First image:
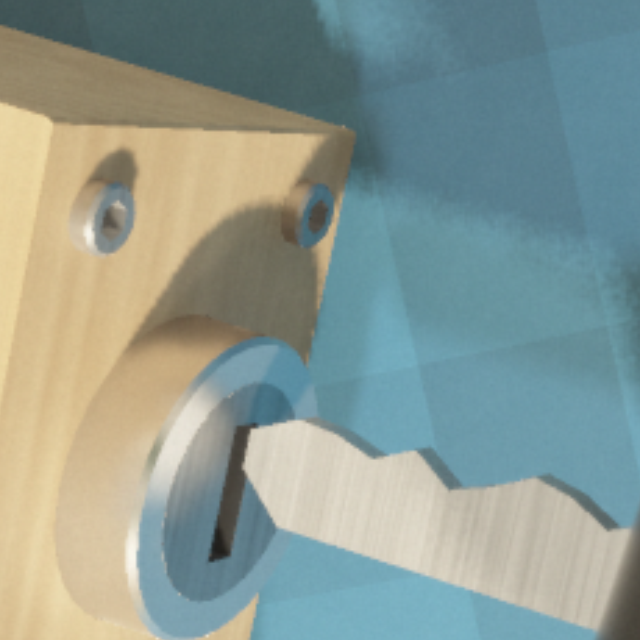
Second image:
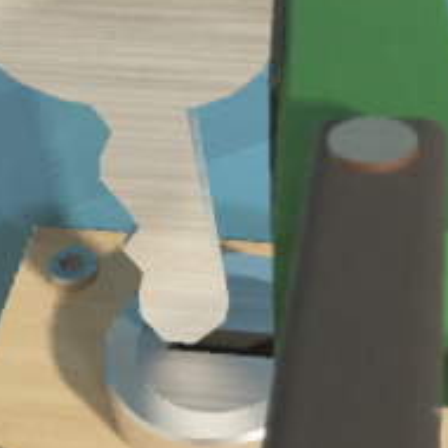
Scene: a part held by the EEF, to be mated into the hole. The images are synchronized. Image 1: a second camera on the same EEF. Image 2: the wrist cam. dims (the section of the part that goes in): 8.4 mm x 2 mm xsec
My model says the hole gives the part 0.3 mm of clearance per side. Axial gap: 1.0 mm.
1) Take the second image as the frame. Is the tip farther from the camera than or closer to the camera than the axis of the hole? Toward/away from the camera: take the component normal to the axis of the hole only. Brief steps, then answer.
The second image: tip at [181, 332], hole at [222, 342]
The first image: tip at [255, 447], hole at [232, 492]
Let g be the gap along the axis, d the offset away from the second image's camera, and s the offset to the right in the second image
s ≈ -3.2 mm
In the second image it looks 1.4 mm out along the axis: 0.65 g + 0.76 d + 0.01 s = 1.4
In the first image it looks 0.4 mm out along the axis: 0.88 g + 0.37 d + 0.29 s = 0.4
Solving: g = 1.1 mm, d = 0.9 mm
Answer: Farther
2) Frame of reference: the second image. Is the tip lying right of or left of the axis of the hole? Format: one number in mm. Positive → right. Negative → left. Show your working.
Tip at [181, 332], hole at [222, 342]
Gap along the axis ≈ 1.0 mm
Pushed straight in, it lands at [183, 340]
Its miss has a component of 38.6 px left
Scale that way ≈ 12.15 px/mm
Offset = 38.6 / 12.15 = 3.2 mm
Answer: -3.2
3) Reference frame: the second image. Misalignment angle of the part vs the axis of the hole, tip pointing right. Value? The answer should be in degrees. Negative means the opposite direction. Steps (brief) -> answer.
Tip at [181, 332]
30 mm back along its center line: [128, 65]
If it were straight, that would be at [128, 65]
The difference has a component of 0.0 px left
At about 13.58 px/mm, that's 0.0 / 13.58 = 0.0 mm
Its tail end leans asin(0.0 / 30) = 0° that way
Answer: 0
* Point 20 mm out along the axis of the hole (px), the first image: [521, 586]
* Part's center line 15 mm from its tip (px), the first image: [473, 516]
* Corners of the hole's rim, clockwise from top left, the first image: [235, 426], [257, 422], [229, 556], [206, 562]
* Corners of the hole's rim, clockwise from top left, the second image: [174, 325], [278, 334], [272, 358], [166, 349]
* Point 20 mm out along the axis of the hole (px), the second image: [191, 171]
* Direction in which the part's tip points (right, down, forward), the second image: [0.09, 0.81, 0.59]
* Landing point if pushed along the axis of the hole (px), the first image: [240, 442]
